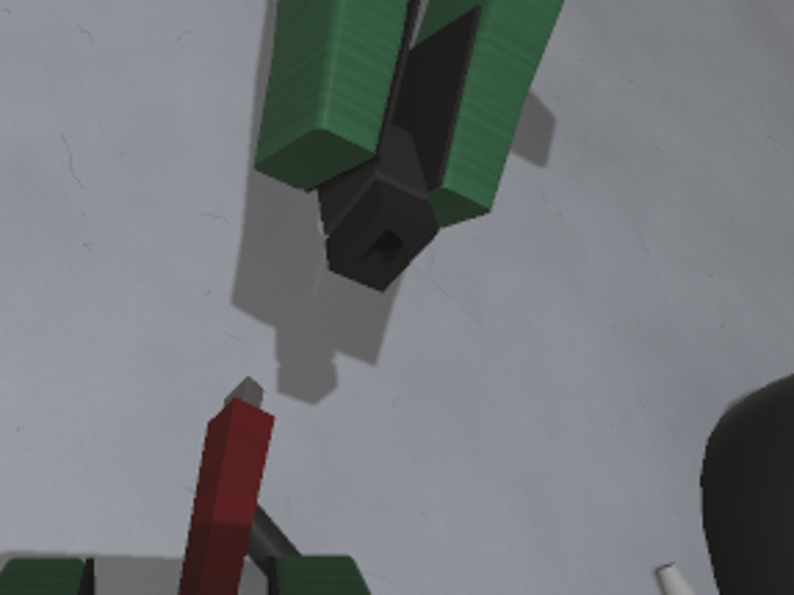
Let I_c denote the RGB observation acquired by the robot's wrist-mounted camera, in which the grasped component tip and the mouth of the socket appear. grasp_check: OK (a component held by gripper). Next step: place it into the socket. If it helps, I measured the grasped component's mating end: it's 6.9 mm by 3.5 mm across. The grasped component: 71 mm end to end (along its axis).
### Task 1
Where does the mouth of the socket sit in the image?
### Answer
(382, 251)

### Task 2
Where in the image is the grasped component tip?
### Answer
(246, 391)

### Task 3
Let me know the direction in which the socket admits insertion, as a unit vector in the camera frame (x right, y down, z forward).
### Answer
[-0.02, -0.72, 0.69]

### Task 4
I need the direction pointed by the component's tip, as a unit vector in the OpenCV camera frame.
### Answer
[0.16, -0.73, 0.67]

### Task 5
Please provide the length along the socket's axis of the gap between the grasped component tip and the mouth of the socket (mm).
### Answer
7.2

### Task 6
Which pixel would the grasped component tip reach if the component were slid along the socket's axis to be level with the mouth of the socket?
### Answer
(244, 353)

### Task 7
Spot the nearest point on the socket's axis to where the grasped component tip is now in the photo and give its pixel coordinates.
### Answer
(391, 290)

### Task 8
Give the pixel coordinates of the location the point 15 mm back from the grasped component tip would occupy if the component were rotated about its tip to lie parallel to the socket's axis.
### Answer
(249, 481)

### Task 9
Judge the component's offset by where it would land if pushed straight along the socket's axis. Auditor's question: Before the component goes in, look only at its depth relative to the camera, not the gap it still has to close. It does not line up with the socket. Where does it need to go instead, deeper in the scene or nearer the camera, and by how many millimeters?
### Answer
Nearer the camera, 17.0 mm

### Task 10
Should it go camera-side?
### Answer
Yes.

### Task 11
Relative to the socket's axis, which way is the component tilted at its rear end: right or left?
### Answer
Left
